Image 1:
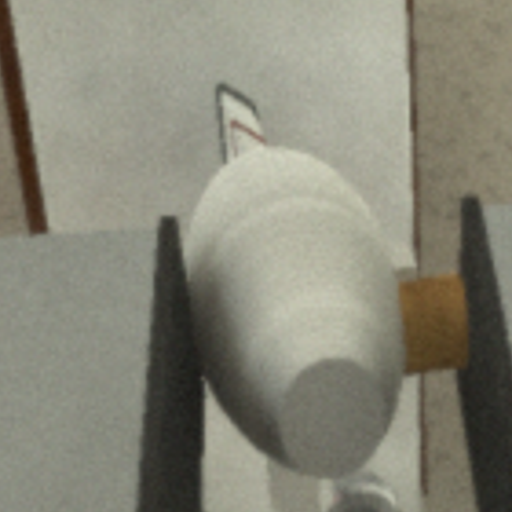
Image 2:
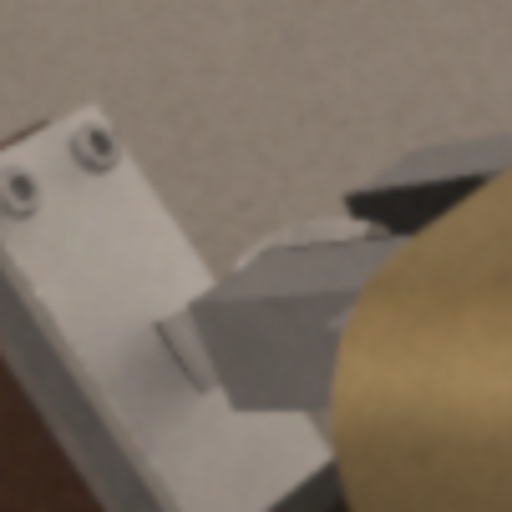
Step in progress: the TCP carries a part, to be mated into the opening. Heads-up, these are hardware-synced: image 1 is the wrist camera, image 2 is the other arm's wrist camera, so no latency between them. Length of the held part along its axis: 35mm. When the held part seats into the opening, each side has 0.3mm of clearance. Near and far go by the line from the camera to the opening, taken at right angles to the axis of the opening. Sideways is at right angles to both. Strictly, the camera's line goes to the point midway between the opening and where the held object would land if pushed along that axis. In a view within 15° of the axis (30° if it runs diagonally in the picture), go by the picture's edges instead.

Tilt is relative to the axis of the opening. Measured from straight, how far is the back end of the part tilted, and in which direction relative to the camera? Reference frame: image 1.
2°, away from the camera
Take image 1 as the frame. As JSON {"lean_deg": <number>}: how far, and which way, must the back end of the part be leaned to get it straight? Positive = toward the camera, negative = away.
{"lean_deg": 2}
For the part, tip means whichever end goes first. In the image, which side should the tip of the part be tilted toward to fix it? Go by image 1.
Right
